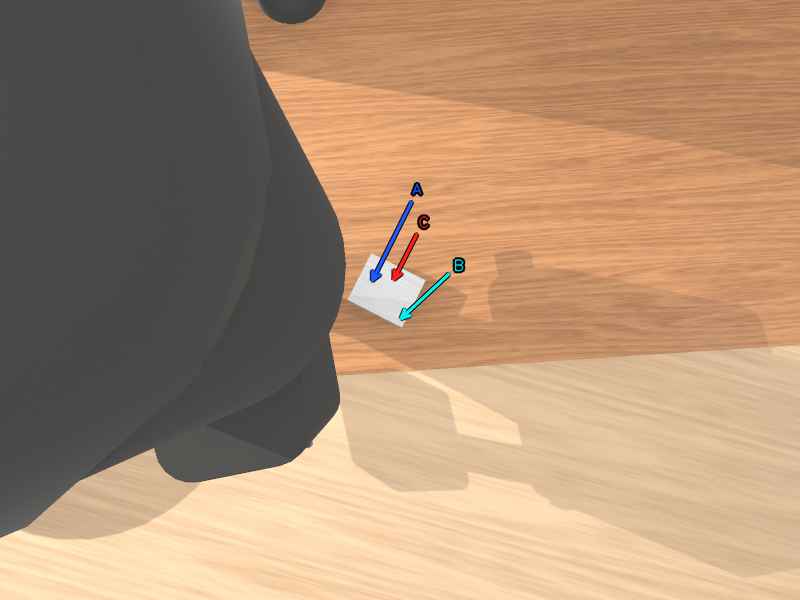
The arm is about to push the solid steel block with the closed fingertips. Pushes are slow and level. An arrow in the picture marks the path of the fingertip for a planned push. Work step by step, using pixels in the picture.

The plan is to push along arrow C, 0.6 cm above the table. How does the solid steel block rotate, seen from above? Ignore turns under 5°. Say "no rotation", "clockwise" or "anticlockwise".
Center of mass: (387, 291)
Path: (416, 234) to (394, 279)
The line of the push goes through the center of mass.
That leaves almost no lever to turn it.
Answer: no rotation
